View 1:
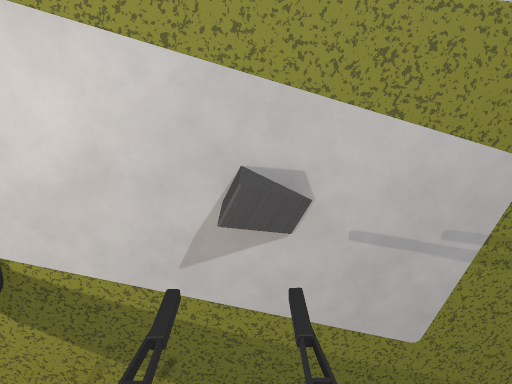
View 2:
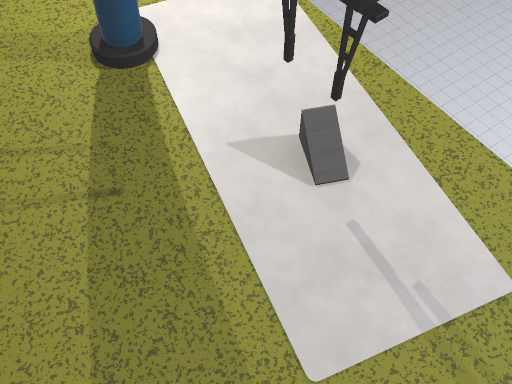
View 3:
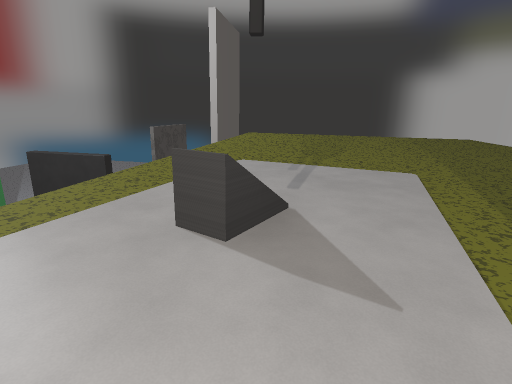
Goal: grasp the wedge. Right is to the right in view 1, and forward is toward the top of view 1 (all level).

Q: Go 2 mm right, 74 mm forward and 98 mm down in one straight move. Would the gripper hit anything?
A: No.
